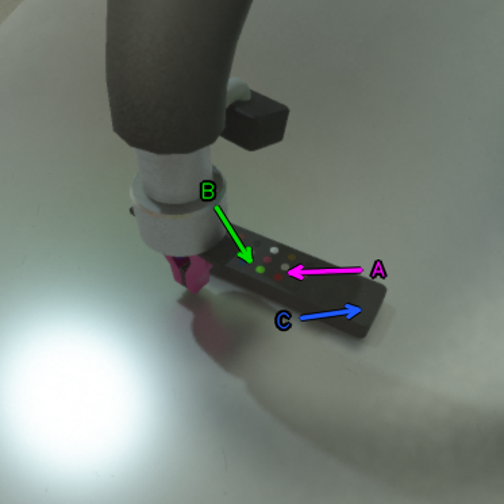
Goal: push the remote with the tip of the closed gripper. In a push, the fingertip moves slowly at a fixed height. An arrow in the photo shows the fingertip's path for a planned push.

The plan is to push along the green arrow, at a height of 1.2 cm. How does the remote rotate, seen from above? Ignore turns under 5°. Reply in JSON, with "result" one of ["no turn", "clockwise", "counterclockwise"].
{"result": "counterclockwise"}
